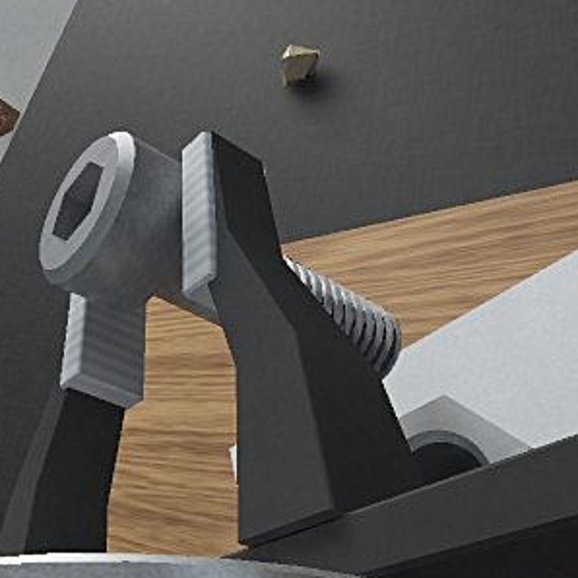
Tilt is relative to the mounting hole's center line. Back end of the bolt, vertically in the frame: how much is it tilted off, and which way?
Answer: 7°, down
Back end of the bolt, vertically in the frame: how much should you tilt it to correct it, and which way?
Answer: 7°, up
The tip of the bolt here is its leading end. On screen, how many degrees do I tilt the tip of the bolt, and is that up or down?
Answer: 7°, down
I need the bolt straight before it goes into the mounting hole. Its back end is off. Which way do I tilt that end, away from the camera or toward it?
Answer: Toward the camera.
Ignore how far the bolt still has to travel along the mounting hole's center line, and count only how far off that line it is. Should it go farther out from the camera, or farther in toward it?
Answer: Farther in toward the camera, 23 mm.
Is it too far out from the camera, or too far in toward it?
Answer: Too far out from the camera, 23 mm.
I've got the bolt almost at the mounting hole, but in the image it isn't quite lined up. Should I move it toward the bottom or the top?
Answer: bottom
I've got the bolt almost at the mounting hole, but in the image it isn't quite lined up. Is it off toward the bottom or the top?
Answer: top
